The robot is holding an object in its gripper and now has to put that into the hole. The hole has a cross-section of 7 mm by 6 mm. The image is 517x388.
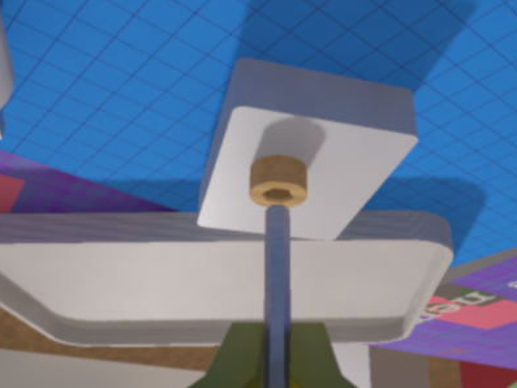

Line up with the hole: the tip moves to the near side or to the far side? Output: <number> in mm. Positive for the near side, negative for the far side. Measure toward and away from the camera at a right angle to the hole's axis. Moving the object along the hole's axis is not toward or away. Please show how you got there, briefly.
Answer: Tip at (277, 208), hole at (278, 195)
Gap along the axis ≈ 3.9 mm
Pushed straight in, it lands at (277, 194)
Its miss has a component of 1.3 px to the near side
Scale that way ≈ 1.9 px/mm
Offset = 1.3 / 1.9 = 0.7 mm
So: -0.7

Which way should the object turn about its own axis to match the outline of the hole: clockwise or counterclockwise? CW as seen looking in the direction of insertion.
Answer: Clockwise

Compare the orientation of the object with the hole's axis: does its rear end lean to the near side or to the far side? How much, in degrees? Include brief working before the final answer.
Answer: Tip at (277, 208)
30 mm back along its center line: (277, 330)
If it were straight, that would be at (275, 330)
The difference has a component of 0.1 px to the far side
At about 1.2 px/mm, that's 0.1 / 1.2 = 0.1 mm
Its rear end leans asin(0.1 / 30) = 0° that way
So: 0°

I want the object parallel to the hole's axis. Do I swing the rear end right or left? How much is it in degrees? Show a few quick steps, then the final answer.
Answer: Tip at (277, 208)
30 mm back along its center line: (277, 330)
If it were straight, that would be at (275, 330)
The difference has a component of 1.8 px right
At about 4.54 px/mm, that's 1.8 / 4.54 = 0.4 mm
Its rear end leans asin(0.4 / 30) = 1° that way, so its tip points left
So: Left, 1°
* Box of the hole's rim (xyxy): [265, 189, 291, 201]
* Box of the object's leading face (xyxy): [265, 203, 289, 213]
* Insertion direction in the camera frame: [-0.01, -0.90, 0.44]
